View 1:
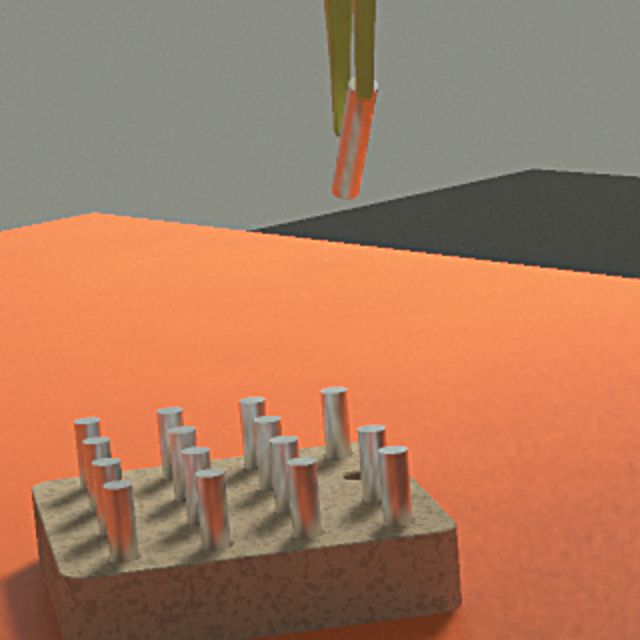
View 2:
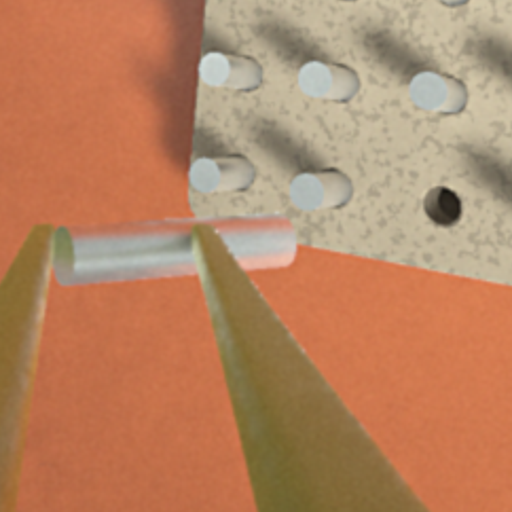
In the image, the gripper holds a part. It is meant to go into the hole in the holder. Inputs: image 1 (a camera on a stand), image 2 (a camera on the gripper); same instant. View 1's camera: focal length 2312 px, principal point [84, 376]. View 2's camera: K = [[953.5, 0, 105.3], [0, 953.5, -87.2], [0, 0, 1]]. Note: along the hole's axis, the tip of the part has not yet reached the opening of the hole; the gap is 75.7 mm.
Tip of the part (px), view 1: [345, 190]
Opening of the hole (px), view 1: [357, 475]
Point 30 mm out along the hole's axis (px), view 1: [348, 363]
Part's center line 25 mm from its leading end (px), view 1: [358, 111]
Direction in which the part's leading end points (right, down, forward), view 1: [-0.05, 0.71, 0.70]
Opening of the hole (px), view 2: [441, 205]
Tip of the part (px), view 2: [280, 239]
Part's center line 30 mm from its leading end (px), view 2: [86, 253]
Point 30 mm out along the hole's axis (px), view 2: [406, 215]
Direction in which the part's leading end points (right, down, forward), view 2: [0.89, 0.09, 0.44]
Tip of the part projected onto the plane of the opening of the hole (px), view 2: [408, 206]
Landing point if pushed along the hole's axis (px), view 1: [367, 481]

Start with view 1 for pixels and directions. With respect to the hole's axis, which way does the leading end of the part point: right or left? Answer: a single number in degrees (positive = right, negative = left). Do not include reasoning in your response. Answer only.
-10.9

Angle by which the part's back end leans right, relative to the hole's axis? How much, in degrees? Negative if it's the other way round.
10.9

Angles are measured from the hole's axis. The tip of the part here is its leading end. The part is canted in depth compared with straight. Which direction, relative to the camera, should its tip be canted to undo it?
Toward the camera

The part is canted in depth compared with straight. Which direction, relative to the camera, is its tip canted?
Away from the camera

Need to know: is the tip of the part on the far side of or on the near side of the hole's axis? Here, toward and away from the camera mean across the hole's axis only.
Near side

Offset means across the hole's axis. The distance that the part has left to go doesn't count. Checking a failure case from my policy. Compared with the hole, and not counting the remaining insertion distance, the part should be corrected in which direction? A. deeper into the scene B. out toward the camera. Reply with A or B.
A
